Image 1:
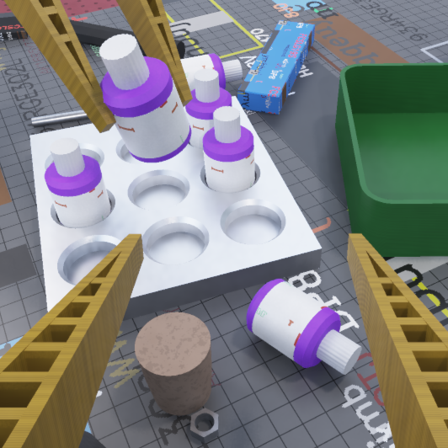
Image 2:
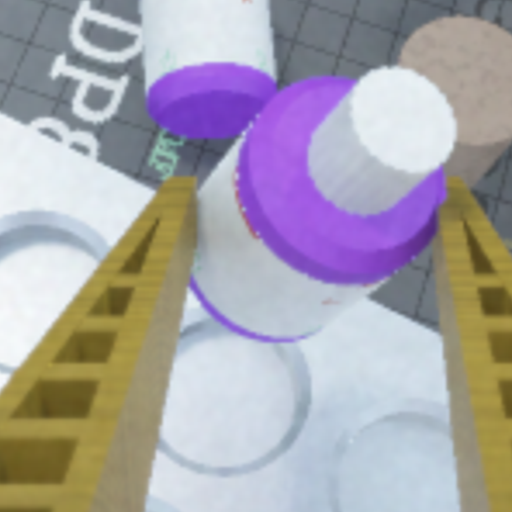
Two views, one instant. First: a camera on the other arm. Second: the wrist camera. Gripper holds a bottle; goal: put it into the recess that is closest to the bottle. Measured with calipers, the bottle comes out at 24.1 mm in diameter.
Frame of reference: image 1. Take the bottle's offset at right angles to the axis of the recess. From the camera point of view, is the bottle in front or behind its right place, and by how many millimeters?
In front, 2.9 mm

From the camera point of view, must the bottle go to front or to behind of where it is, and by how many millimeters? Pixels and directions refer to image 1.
To behind, 2.9 mm

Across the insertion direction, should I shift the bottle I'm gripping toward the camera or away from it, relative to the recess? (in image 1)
I should shift it away from the camera.

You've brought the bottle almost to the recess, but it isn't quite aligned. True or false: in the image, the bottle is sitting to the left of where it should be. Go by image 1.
False

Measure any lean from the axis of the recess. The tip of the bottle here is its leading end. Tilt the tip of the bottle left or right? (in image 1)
Left

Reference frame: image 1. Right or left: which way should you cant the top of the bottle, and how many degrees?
Right, 11 degrees

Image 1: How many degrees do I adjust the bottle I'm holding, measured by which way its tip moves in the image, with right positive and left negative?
-11°

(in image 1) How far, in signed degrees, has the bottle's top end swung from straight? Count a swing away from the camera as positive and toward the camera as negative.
-8°

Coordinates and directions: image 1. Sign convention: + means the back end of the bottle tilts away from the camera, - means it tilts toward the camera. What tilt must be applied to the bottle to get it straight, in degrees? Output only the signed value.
+8
